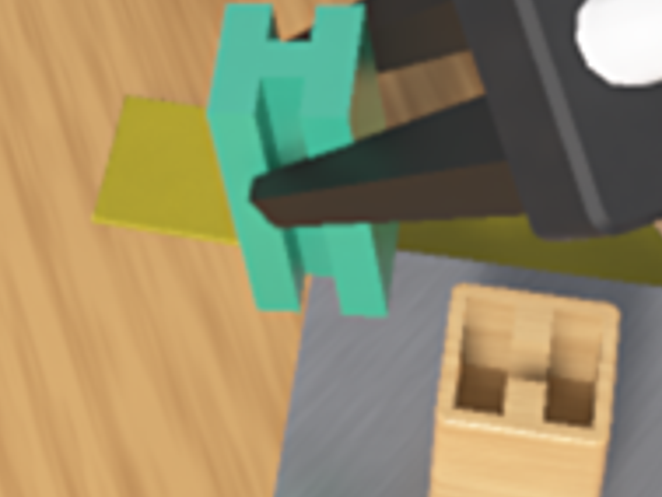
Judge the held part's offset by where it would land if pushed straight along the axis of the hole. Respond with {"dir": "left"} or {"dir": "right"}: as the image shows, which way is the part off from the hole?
{"dir": "left"}
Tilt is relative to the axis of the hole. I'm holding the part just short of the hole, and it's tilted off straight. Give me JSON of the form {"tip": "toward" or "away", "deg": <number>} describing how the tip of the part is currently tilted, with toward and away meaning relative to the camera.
{"tip": "away", "deg": 2}
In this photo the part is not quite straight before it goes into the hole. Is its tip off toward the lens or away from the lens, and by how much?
Away from the lens, 2°
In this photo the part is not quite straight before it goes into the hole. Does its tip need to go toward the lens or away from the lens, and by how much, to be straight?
Toward the lens, 2°
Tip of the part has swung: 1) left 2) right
2
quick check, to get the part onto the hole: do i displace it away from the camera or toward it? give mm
toward the camera, 13.7 mm
